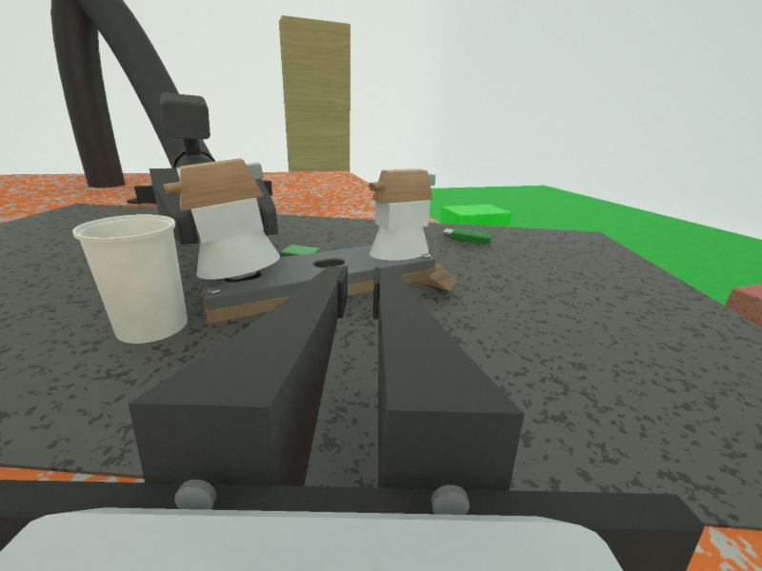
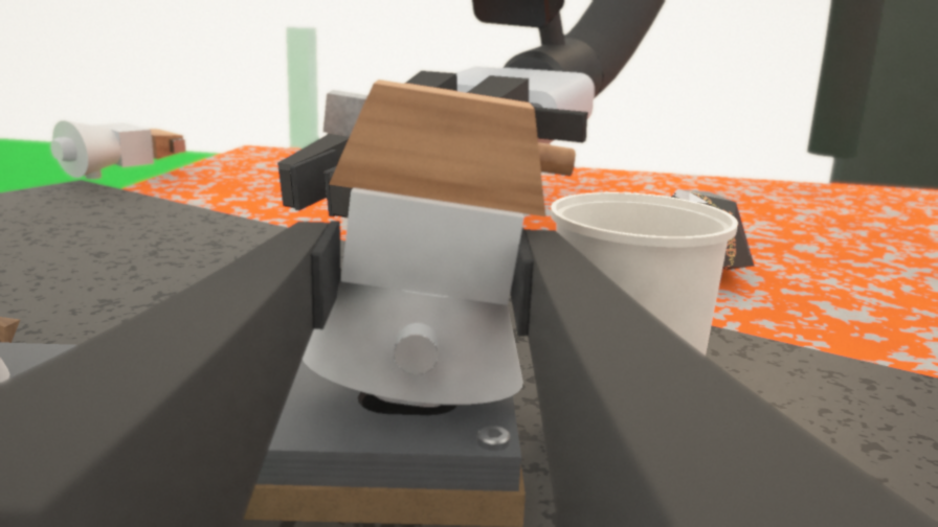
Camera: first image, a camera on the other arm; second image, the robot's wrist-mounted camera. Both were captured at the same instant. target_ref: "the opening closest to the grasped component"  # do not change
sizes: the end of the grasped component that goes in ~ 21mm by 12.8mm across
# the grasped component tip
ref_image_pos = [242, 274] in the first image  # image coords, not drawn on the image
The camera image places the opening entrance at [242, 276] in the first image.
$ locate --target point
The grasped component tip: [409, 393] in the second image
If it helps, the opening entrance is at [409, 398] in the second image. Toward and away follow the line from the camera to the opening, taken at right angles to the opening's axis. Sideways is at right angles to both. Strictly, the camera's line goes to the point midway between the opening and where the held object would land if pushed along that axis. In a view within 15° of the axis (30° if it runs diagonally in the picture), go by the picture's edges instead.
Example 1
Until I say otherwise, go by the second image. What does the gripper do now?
Tilt the grasped component's tail end 7° left, pivoting on its tip. Then guide it straight in.
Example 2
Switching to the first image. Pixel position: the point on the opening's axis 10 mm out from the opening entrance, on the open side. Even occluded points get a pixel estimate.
[240, 261]
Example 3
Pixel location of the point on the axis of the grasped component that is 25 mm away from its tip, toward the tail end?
[232, 238]
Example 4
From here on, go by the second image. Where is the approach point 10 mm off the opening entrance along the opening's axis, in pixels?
[410, 359]
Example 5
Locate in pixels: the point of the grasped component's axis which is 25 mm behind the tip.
[424, 293]
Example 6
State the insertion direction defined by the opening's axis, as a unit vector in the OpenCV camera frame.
[-0.04, 0.95, 0.31]
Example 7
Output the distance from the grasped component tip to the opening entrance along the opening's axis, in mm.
1.2
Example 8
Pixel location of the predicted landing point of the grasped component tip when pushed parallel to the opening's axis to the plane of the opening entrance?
[409, 397]
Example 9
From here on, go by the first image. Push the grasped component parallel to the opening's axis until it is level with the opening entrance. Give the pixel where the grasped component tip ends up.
[242, 276]
